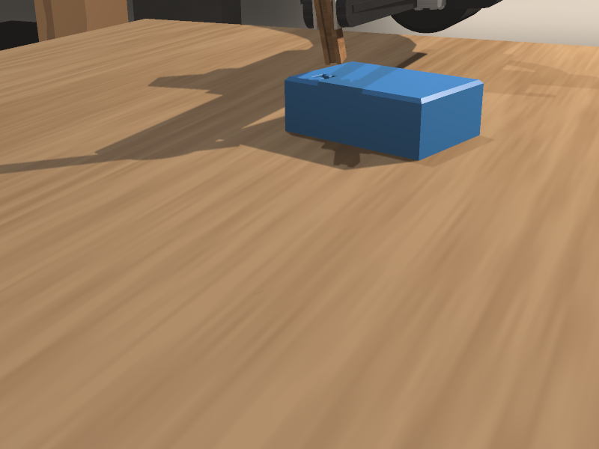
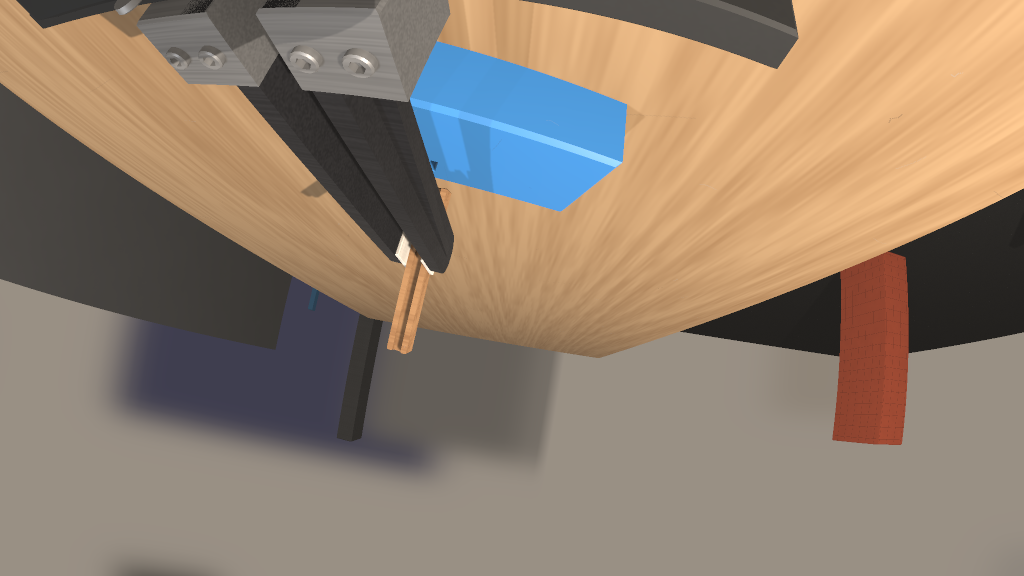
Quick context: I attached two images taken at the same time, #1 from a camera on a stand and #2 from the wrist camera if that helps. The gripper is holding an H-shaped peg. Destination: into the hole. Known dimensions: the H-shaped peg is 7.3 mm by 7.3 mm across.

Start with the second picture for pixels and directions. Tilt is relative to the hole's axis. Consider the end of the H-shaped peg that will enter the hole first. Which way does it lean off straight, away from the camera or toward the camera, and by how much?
Toward the camera, 15°

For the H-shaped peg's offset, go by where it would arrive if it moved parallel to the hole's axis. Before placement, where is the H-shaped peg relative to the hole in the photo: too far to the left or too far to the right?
It's too far to the right.

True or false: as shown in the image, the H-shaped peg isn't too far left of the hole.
True

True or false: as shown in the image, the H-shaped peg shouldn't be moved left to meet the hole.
False
